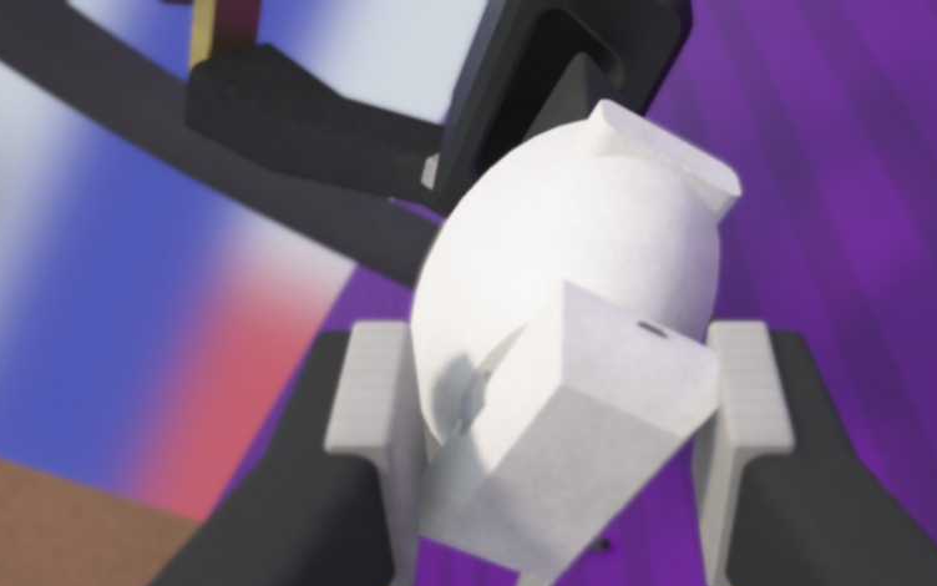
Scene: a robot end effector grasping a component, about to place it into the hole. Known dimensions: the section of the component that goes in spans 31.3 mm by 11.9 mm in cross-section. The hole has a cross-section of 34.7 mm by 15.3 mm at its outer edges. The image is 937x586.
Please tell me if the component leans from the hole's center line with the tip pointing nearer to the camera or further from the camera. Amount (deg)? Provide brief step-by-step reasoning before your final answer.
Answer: If it were straight, the component would be seen about 33° from end-on
It's seen about 27° from end-on
Its tail end leans 33 - 27 = 6° nearer to the camera, so its tip points further from the camera
So: 6 degrees further
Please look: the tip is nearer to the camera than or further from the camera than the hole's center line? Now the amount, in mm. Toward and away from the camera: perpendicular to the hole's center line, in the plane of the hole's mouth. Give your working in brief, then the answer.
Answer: Tip at x=560, y=130, hole at x=548, y=115
Gap along the axis ≈ 4.1 mm
Pushed straight in, it lands at x=561, y=117
Its miss has a component of 1.0 px further from the camera
Scale that way ≈ 5.32 px/mm
Offset = 1.0 / 5.32 = 0.2 mm
So: 0.2 mm further
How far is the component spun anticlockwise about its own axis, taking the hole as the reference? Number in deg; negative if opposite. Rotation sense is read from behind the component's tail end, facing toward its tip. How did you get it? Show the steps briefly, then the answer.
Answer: Across its tip, its midline runs from x=536, y=117 to x=584, y=143
Matched to the hole, that would run from x=534, y=120 to x=586, y=140
So it's rolled about 7° clockwise
So: -7
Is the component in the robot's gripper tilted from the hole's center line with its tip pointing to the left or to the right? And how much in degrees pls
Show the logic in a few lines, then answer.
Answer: Tip at x=560, y=130
50 mm back along its center line: x=558, y=318
If it were straight, that would be at x=547, y=346
The difference has a component of 9.2 px to the right
At about 7.9 px/mm, that's 9.2 / 7.9 = 1.2 mm
Its tail end leans asin(1.2 / 50) = 1° that way, so its tip points to the left
So: 1 degree left
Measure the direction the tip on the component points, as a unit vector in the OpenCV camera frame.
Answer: [0.01, -0.65, 0.76]
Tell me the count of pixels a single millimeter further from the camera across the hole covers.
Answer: 5.3
